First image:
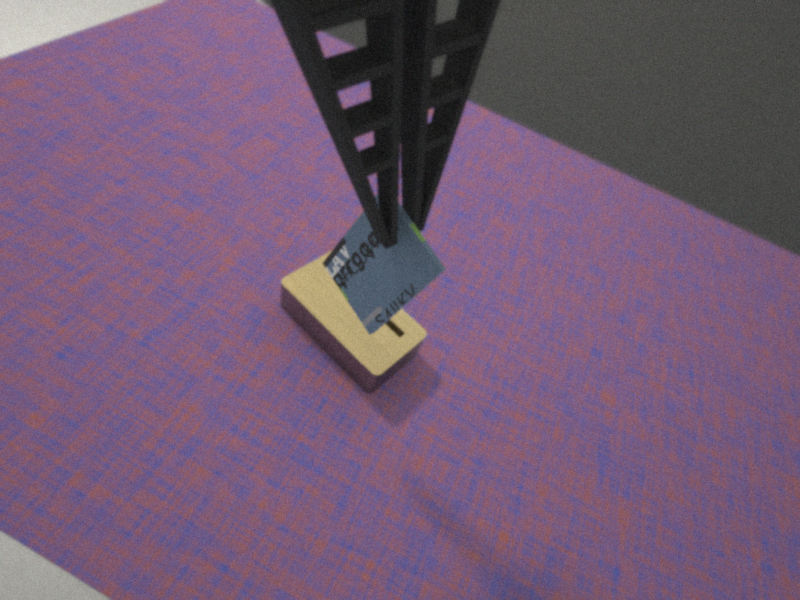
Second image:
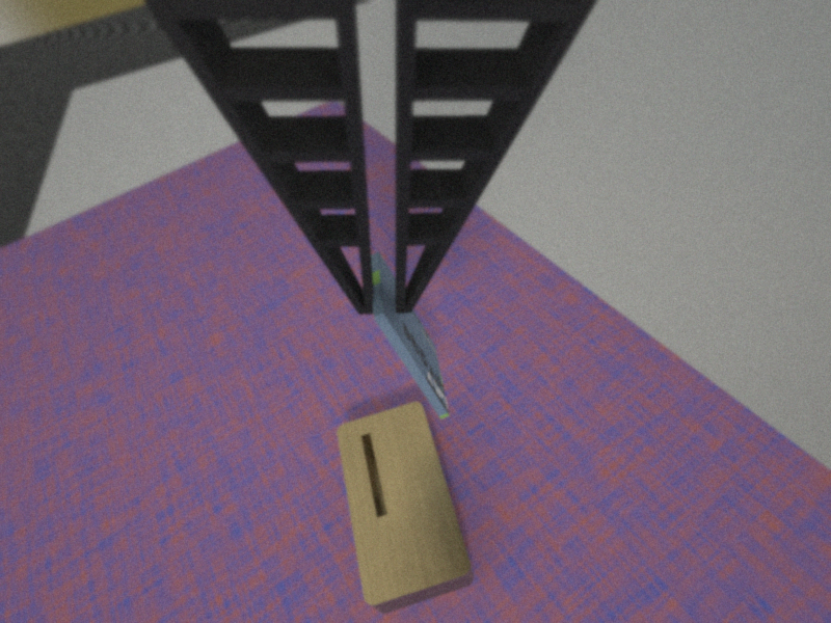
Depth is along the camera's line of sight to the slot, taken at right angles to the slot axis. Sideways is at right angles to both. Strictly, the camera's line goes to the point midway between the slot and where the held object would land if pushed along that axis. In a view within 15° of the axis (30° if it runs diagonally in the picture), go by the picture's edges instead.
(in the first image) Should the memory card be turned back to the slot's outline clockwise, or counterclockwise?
counterclockwise

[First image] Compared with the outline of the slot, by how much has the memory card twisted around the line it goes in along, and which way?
Clockwise, 5°.

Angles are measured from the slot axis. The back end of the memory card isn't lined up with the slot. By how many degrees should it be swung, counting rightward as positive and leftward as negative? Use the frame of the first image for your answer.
-20°

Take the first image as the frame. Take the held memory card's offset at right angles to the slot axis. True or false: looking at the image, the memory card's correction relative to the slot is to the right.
True

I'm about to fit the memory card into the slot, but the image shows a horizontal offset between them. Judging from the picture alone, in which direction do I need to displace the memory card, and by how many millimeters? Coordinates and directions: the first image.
Right, 10.3 mm.

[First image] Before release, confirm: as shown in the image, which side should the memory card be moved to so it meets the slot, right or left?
Right

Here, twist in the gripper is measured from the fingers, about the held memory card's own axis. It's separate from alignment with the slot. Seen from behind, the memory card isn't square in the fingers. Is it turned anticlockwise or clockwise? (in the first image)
anticlockwise

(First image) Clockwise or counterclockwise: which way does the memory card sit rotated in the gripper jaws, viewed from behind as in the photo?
Counterclockwise

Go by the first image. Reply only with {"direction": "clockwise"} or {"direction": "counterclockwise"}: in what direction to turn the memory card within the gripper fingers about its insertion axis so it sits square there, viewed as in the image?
{"direction": "clockwise"}

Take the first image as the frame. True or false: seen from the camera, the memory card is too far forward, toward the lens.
True

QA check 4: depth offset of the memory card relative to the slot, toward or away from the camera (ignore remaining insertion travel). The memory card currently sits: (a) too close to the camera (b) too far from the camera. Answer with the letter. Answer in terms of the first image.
a
